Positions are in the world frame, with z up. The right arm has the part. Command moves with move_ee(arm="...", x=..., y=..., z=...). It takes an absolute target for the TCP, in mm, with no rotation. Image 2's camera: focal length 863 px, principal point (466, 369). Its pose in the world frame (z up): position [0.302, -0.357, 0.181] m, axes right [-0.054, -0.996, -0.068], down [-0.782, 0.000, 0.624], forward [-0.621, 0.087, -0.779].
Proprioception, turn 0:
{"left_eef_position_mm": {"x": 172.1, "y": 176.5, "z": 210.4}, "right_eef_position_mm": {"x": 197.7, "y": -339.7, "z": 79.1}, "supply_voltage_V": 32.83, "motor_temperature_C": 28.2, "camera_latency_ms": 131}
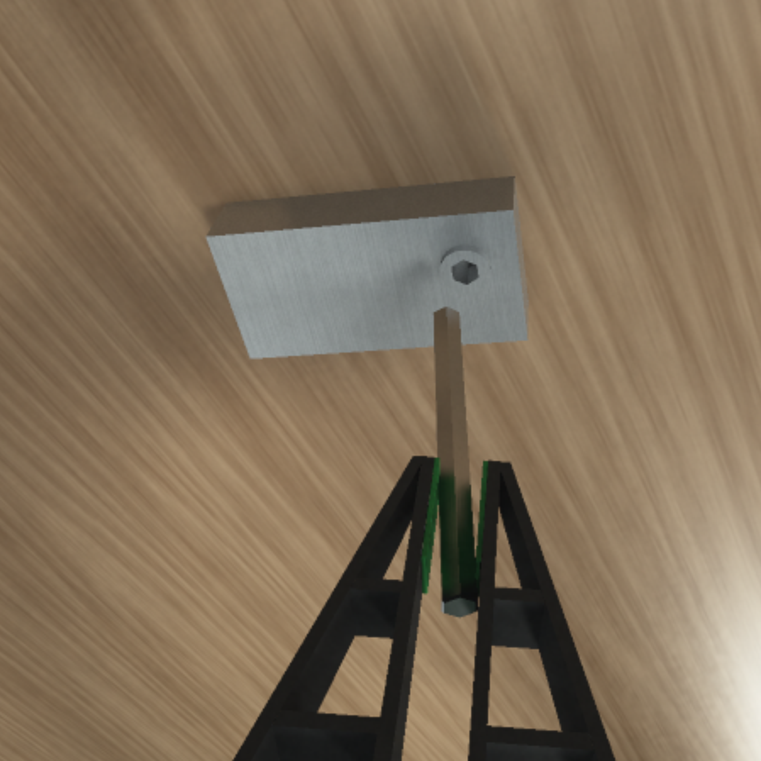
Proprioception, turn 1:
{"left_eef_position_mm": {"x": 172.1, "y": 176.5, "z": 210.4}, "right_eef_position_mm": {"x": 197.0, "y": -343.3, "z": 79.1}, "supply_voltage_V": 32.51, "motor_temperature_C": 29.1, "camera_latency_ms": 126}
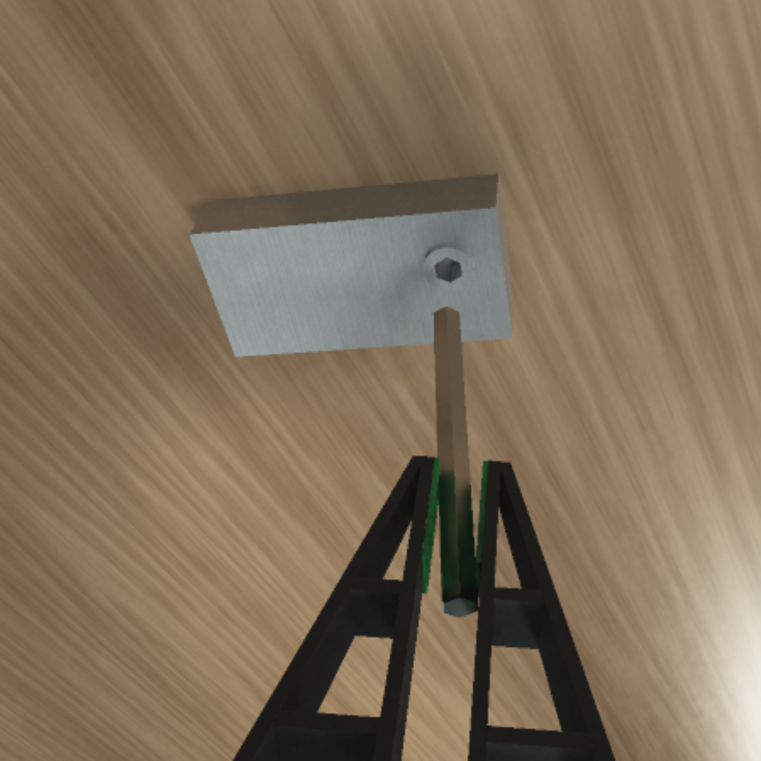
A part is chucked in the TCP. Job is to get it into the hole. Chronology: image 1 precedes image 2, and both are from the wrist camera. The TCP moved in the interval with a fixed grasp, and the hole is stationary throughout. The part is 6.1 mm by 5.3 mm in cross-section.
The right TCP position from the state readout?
{"x": 197.0, "y": -343.3, "z": 79.1}

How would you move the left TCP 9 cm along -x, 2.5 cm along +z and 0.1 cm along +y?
move_ee(arm="left", x=82.1, y=177.5, z=235.4)

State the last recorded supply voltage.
32.51 V

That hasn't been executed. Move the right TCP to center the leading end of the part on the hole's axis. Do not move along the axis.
move_ee(arm="right", x=197.1, y=-342.2, z=79.1)
